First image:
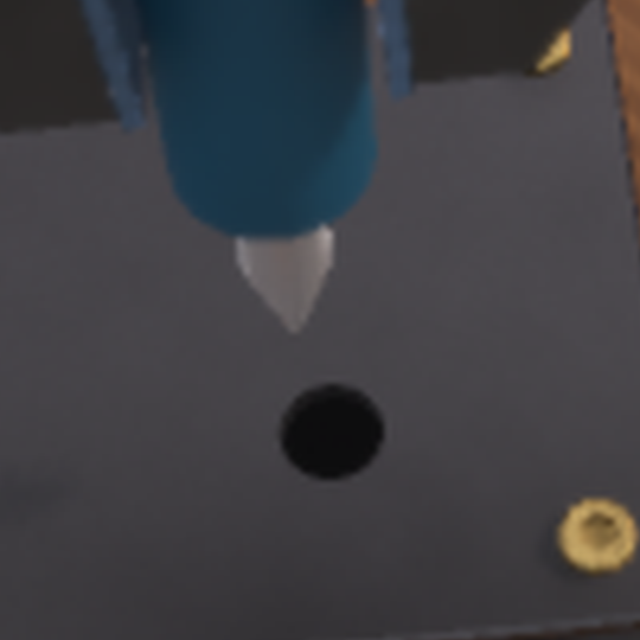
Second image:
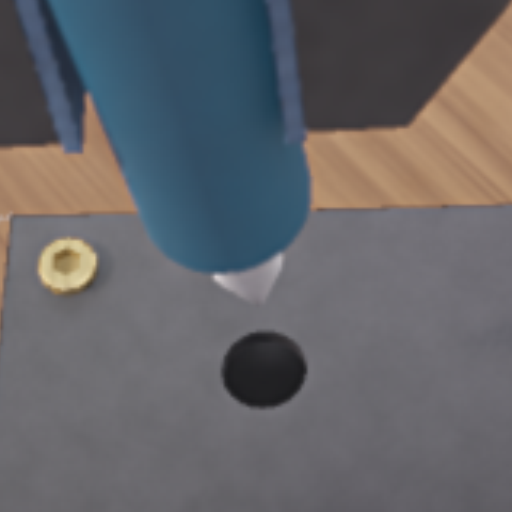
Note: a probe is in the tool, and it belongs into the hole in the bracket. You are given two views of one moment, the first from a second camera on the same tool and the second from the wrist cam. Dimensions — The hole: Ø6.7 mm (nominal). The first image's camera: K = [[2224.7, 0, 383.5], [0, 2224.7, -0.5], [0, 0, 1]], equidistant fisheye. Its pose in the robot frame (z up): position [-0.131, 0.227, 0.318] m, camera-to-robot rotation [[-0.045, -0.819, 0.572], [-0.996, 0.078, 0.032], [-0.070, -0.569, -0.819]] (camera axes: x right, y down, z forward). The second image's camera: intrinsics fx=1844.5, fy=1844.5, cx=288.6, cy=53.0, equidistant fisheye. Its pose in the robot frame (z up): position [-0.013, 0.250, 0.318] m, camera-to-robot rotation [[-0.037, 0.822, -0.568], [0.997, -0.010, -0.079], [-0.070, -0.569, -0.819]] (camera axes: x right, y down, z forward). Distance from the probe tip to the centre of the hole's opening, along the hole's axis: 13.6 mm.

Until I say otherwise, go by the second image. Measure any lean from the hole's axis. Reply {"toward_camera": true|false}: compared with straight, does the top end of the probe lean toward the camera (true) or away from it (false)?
{"toward_camera": true}
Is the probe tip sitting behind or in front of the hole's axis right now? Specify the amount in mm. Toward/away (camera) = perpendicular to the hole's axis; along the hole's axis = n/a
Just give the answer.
in front, 1.0 mm
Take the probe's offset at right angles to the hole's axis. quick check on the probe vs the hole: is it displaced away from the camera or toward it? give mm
toward the camera, 1.0 mm
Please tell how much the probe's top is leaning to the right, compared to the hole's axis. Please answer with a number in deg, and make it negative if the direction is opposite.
-2.9
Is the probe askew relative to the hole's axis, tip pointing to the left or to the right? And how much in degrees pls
right, 2.9°
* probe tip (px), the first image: [295, 327]
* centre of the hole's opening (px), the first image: [331, 431]
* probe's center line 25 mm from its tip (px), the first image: [259, 65]
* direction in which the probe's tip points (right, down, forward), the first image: [0.04, 0.64, 0.77]
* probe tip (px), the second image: [259, 300]
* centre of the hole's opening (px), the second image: [264, 369]
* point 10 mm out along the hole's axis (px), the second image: [252, 312]
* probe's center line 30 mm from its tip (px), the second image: [195, 99]
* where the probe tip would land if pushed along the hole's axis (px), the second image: [274, 379]
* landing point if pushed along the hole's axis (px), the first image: [317, 420]
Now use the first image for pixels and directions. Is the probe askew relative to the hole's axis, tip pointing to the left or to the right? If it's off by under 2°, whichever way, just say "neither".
left
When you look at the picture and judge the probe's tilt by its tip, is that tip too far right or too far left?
The tip is too far left.
